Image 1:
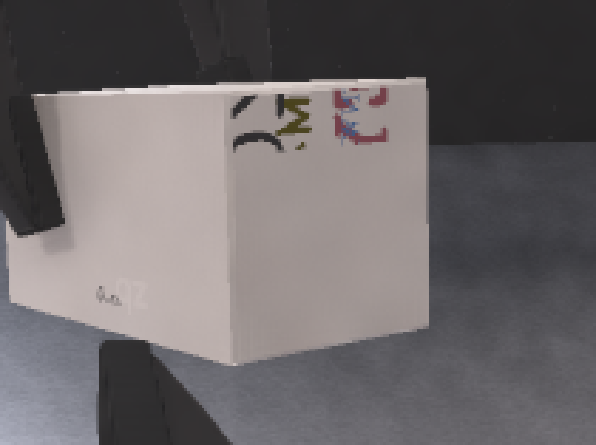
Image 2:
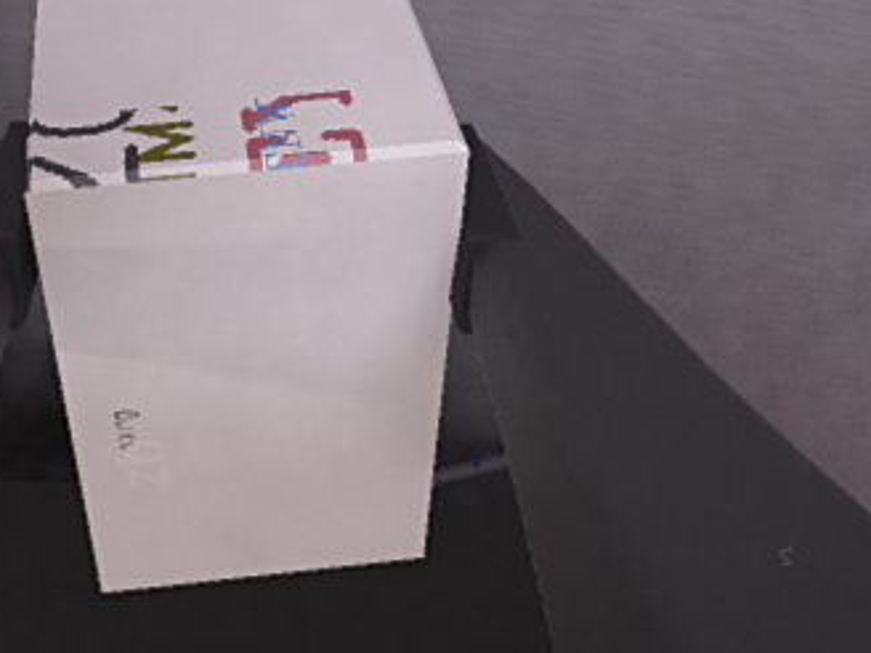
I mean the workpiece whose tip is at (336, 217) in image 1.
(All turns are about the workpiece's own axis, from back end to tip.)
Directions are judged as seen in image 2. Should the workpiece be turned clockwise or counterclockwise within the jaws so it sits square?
Clockwise
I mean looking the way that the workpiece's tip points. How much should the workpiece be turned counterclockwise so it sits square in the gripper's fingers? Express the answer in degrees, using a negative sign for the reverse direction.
-6.1
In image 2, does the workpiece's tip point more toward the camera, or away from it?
Away
